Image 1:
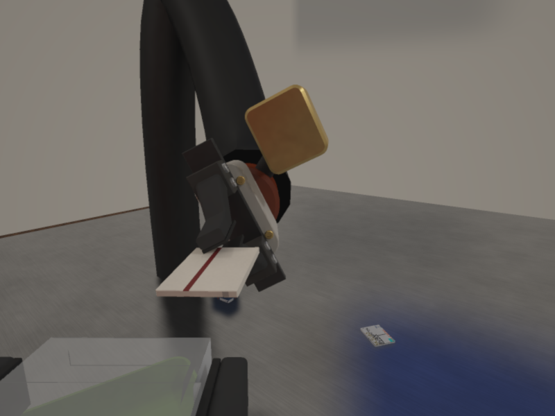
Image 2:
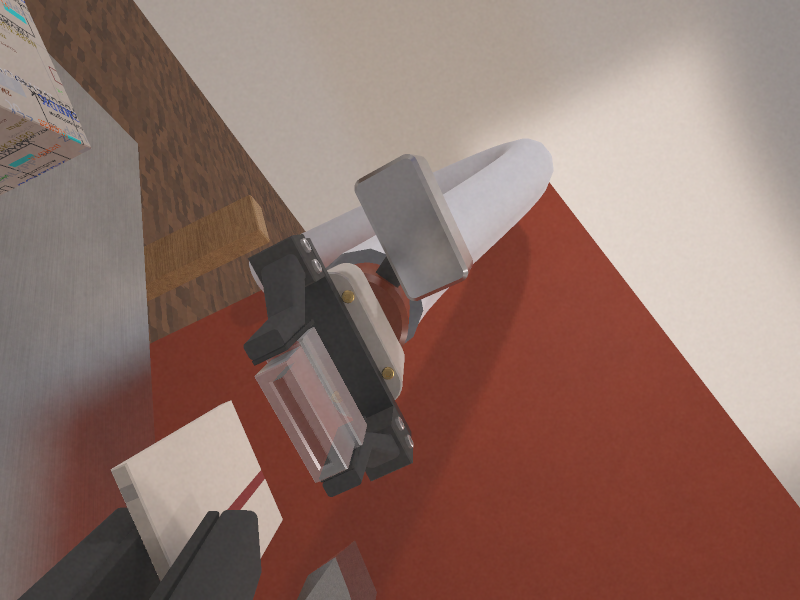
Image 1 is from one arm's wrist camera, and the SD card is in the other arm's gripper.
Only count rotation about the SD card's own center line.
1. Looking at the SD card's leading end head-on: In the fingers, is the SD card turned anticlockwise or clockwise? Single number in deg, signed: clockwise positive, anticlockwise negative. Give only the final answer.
23
